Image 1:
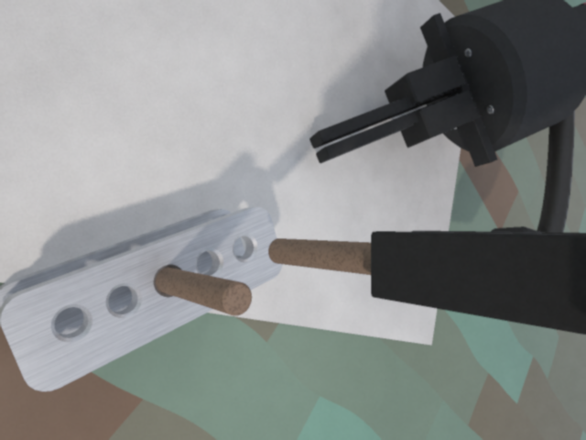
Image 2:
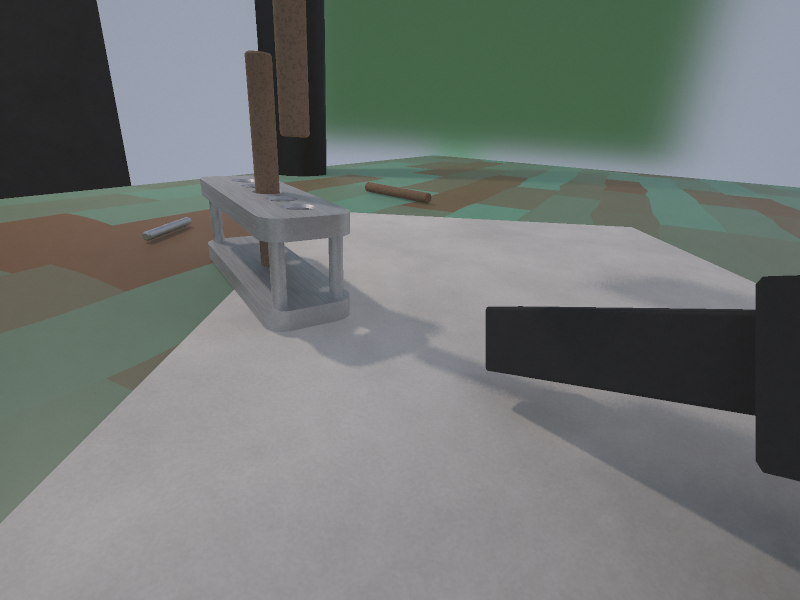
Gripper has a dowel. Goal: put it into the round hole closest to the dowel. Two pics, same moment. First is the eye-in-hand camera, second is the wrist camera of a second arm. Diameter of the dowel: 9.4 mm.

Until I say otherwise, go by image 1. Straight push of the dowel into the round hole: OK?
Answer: Yes. It's lined up and straight, so slide it straight in.
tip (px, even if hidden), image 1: [277, 250]
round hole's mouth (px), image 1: [245, 247]
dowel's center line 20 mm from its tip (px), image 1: [312, 253]
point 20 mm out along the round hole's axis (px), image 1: [273, 250]
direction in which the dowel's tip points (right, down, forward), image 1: [-0.62, 0.00, 0.78]
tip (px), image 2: [295, 136]
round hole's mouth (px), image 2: [298, 206]
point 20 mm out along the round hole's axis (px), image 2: [295, 145]
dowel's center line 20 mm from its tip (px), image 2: [292, 66]
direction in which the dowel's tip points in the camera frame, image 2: [-0.05, 0.92, 0.39]
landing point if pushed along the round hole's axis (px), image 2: [298, 206]
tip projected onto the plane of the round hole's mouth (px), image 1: [245, 248]
